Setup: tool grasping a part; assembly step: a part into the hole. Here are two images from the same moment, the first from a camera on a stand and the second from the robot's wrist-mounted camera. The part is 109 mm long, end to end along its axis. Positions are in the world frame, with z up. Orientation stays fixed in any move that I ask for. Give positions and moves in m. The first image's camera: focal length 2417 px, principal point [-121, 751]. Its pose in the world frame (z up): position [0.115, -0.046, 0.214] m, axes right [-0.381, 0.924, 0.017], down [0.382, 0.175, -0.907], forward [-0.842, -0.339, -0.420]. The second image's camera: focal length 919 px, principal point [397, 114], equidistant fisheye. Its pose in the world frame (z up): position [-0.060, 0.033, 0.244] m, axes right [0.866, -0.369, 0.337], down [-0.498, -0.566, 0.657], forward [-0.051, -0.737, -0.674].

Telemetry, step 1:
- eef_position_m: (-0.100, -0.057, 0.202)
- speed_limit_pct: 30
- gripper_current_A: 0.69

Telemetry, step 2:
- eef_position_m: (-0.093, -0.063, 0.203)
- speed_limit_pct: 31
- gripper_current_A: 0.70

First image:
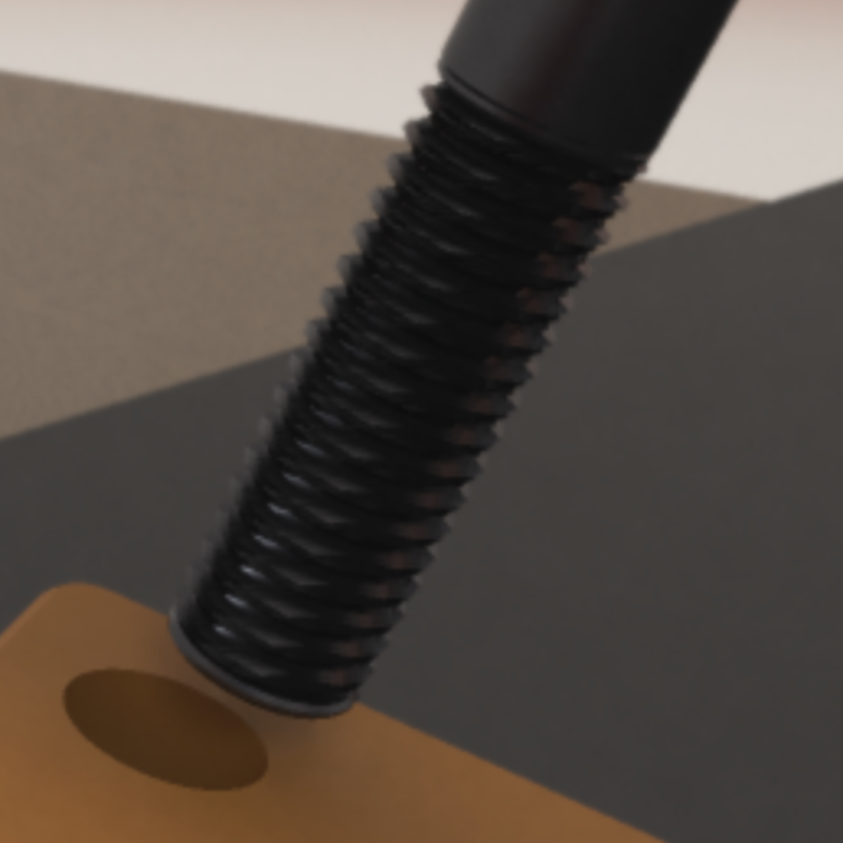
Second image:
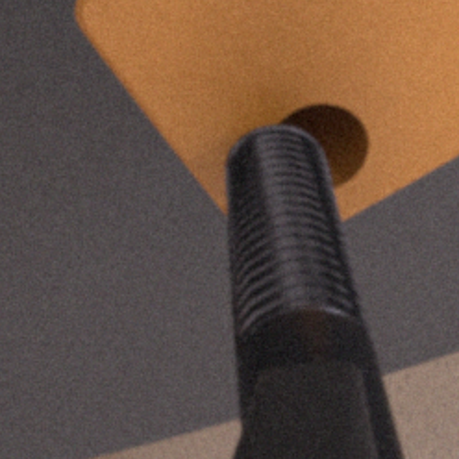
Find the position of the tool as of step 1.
(-0.100, -0.057, 0.202)

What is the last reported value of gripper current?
0.70 A

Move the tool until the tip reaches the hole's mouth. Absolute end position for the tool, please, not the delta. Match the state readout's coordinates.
(-0.085, -0.069, 0.198)
